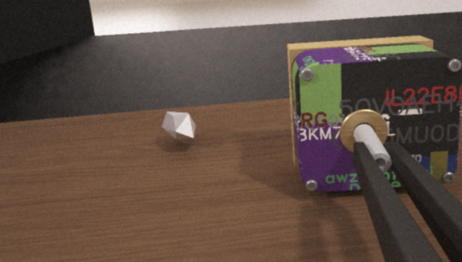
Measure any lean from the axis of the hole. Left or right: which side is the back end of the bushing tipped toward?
Left
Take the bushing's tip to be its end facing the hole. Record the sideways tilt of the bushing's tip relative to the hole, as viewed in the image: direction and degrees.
Right, 2°
